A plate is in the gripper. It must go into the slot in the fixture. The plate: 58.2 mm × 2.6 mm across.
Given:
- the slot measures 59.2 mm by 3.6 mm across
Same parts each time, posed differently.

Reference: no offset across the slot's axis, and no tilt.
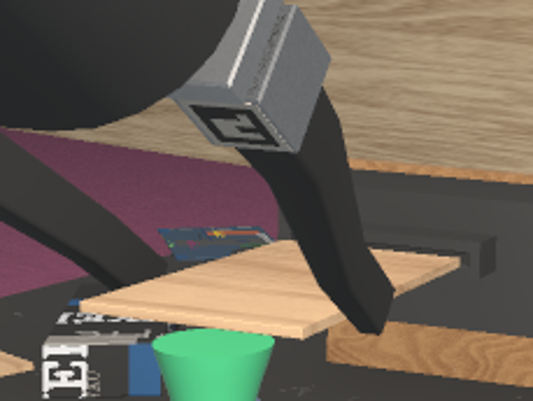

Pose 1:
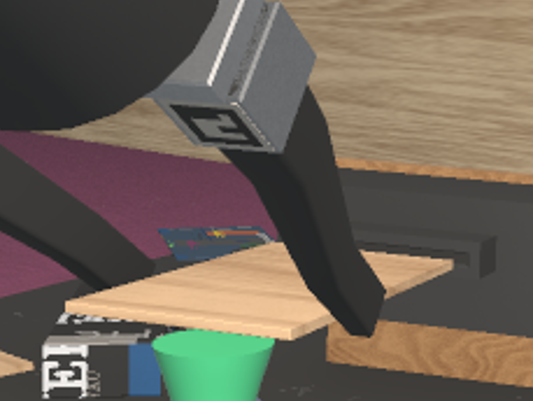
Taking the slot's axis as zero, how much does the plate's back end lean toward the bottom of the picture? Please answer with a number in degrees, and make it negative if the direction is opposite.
0
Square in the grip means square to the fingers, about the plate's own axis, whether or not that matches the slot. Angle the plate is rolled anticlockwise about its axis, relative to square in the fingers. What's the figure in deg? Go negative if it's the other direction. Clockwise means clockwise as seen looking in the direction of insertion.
0
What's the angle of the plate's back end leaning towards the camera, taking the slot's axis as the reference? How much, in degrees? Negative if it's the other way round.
0

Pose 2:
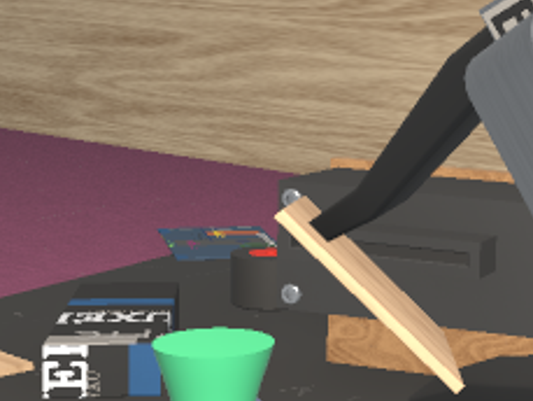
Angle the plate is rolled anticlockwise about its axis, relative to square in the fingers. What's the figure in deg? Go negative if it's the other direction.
15
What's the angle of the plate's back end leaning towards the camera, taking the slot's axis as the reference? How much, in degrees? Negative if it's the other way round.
26

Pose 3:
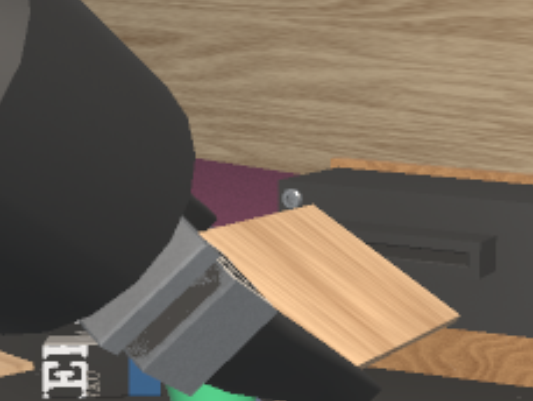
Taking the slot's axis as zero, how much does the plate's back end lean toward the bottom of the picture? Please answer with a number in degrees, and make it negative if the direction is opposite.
-1
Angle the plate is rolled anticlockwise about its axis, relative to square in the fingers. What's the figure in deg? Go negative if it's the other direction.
1
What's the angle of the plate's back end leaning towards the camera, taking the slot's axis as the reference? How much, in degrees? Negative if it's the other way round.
-2

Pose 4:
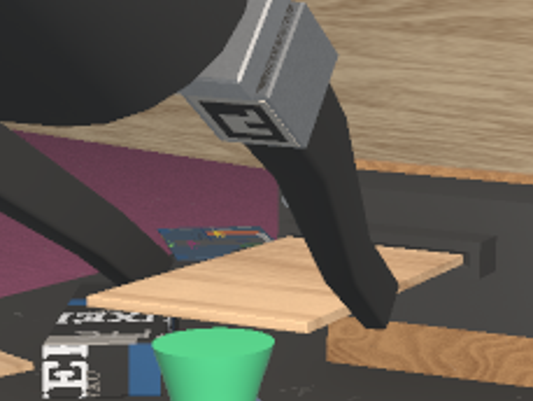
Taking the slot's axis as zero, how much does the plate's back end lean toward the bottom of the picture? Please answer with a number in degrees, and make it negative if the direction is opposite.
0
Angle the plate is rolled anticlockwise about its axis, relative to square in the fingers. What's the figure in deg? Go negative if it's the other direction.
0
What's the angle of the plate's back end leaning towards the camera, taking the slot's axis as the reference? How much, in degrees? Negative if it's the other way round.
0

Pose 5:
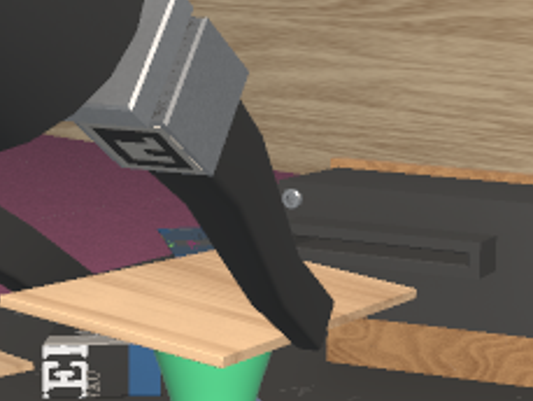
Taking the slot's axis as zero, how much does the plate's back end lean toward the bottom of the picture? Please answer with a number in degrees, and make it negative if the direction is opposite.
-3
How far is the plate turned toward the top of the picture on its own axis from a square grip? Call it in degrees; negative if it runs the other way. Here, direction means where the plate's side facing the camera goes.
-7
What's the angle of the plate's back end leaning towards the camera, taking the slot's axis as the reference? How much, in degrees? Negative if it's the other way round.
-1

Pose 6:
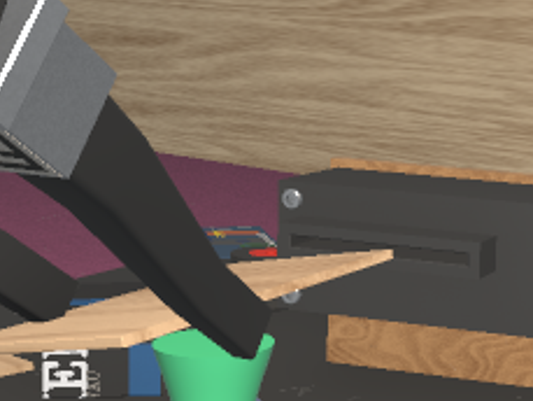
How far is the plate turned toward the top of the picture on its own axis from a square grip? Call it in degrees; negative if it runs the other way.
12
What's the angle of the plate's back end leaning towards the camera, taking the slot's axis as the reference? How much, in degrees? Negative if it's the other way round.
-12

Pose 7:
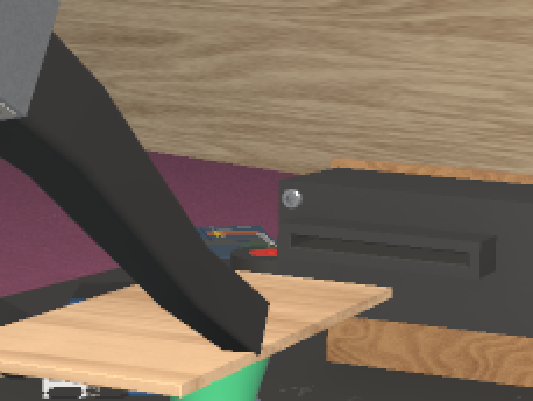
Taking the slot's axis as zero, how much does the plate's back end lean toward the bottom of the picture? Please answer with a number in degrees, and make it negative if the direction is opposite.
0
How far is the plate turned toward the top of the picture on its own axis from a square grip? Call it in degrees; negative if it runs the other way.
-11
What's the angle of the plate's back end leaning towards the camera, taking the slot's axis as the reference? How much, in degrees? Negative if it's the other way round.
0
